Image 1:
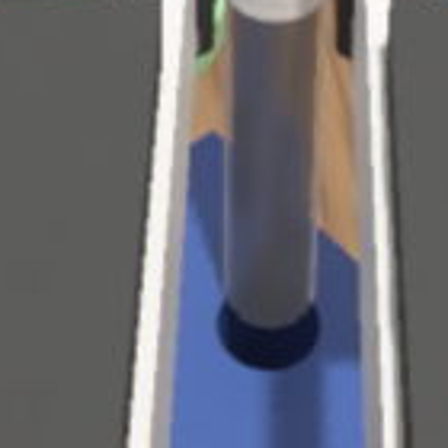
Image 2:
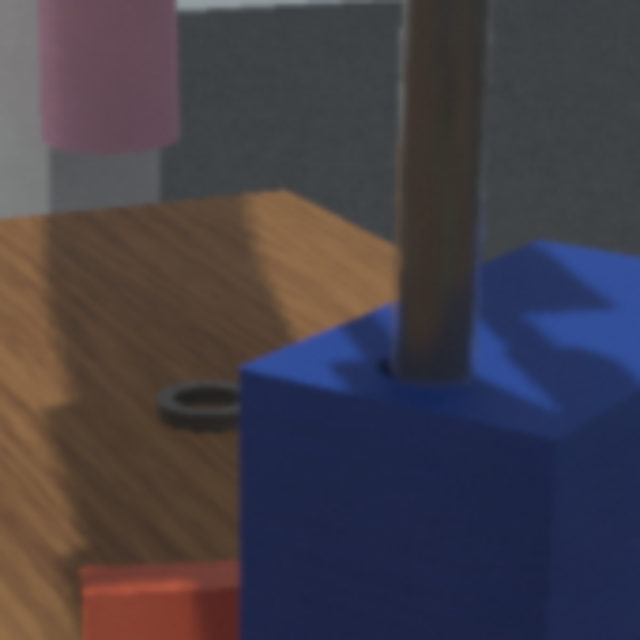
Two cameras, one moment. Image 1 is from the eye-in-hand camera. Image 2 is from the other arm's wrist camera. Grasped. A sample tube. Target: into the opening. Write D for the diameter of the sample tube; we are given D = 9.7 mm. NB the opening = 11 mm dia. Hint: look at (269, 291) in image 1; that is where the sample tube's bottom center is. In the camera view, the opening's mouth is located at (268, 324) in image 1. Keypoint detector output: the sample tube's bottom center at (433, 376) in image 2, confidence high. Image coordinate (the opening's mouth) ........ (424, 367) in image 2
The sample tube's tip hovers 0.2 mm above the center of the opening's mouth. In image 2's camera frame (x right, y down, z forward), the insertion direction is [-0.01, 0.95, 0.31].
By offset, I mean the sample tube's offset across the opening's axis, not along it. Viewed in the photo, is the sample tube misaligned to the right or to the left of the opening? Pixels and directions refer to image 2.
Right

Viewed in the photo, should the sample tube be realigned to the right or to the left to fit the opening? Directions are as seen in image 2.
Left

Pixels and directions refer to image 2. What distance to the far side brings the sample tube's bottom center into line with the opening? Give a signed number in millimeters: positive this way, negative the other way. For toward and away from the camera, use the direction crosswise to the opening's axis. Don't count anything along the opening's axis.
4

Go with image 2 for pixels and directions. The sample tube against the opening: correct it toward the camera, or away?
away

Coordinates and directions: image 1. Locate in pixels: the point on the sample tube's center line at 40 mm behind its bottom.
(275, 16)

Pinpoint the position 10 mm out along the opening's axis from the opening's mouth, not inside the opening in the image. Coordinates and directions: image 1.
(270, 260)

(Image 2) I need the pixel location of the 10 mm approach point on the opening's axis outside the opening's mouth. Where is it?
(426, 283)

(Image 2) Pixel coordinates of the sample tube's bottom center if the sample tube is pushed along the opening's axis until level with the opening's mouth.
(432, 378)

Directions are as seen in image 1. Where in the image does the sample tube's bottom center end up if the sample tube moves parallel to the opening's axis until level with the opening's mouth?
(269, 292)

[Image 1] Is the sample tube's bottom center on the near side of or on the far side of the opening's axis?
Far side

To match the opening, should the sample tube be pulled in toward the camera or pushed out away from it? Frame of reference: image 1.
Pulled in
